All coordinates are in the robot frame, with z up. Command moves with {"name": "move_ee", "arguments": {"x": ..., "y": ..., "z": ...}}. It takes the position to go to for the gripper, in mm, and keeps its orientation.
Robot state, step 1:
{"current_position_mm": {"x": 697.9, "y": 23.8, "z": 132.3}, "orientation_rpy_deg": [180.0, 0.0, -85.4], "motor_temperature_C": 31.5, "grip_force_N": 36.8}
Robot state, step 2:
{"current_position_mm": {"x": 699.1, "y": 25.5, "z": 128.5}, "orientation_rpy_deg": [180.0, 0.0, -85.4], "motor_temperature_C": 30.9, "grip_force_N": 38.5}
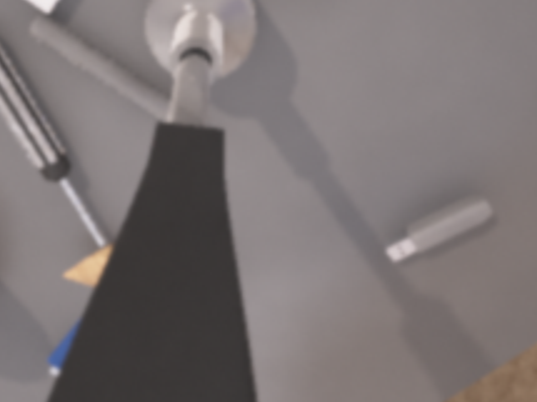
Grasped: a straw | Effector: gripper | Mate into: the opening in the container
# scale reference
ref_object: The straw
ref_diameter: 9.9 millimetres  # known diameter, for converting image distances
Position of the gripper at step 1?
{"x": 697.9, "y": 23.8, "z": 132.3}
